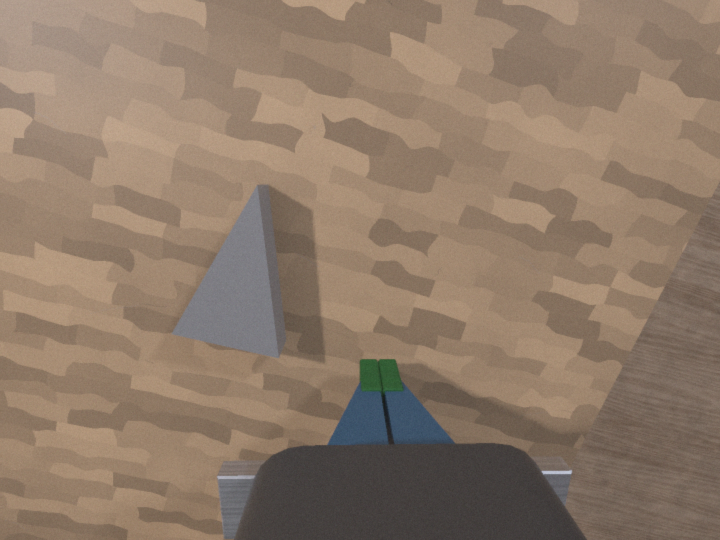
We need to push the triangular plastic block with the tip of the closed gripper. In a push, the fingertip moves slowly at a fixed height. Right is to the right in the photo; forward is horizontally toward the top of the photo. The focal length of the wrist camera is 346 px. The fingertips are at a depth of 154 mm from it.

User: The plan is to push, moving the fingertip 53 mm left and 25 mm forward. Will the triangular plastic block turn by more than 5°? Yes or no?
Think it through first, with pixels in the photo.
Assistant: The push goes from [377, 377] to [251, 325].
In the photo, it goes mostly left.
The center of mass is at [242, 289]. Projected to the push's height, it's at [238, 293].
The push's line passes below the center of mass.
Pushing left, below the center of mass, turns it clockwise.
Answer: Yes
